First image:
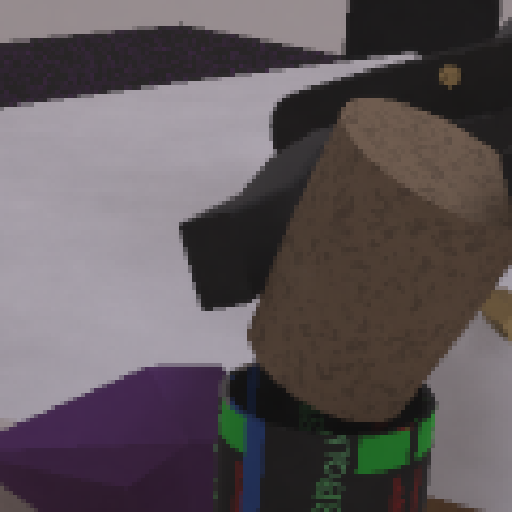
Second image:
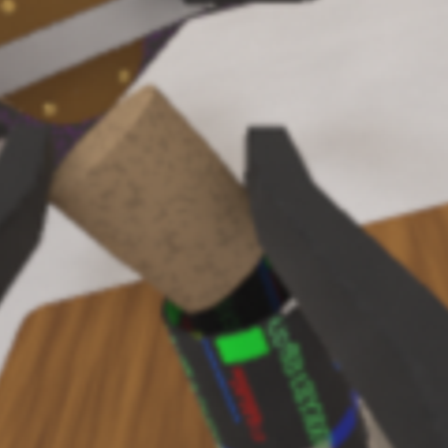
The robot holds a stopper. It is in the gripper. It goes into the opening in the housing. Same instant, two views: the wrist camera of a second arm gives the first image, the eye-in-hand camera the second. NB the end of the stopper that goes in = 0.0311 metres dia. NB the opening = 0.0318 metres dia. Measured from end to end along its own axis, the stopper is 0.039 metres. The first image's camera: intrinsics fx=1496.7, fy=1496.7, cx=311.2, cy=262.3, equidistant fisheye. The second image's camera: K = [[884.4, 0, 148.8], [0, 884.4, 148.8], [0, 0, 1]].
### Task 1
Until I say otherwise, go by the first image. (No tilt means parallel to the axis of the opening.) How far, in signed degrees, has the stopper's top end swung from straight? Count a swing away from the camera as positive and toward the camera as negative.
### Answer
-11°
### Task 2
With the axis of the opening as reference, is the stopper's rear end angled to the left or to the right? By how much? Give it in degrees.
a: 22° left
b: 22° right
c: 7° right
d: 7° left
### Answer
b
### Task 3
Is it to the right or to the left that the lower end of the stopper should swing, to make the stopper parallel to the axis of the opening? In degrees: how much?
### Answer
22° right
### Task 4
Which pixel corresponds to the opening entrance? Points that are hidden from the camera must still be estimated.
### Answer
(328, 393)
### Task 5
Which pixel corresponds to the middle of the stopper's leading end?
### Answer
(327, 363)
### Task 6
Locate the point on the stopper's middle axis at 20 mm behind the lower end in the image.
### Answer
(386, 262)
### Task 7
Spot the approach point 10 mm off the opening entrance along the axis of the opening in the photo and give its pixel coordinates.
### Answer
(332, 334)
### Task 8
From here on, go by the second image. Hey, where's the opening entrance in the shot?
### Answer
(235, 287)
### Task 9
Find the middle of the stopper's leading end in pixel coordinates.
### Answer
(225, 261)
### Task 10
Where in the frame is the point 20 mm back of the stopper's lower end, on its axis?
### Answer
(160, 200)
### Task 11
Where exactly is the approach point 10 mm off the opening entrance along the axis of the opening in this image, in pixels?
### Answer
(220, 249)
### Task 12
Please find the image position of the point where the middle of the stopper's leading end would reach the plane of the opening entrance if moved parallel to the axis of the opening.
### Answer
(233, 283)
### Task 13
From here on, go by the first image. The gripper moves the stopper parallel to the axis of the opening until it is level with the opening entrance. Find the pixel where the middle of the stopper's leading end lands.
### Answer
(324, 398)
